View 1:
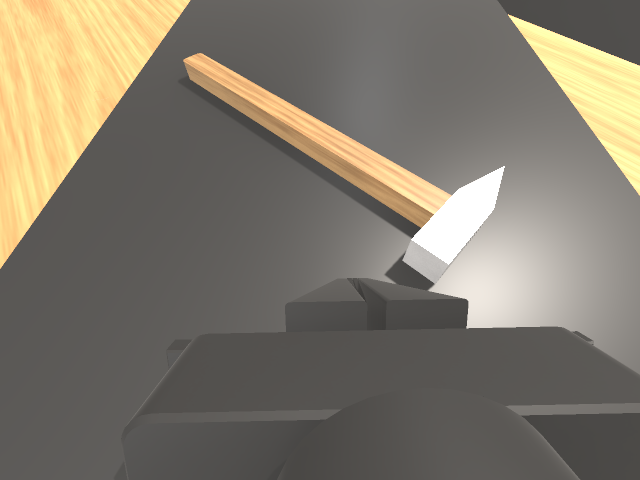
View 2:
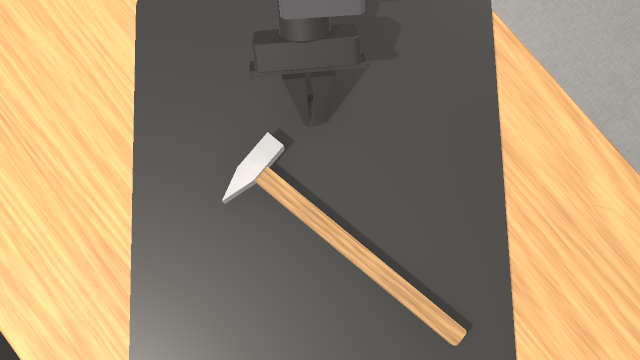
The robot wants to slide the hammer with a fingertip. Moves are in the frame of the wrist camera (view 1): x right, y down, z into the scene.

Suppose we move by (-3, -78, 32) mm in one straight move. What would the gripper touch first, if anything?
Nothing
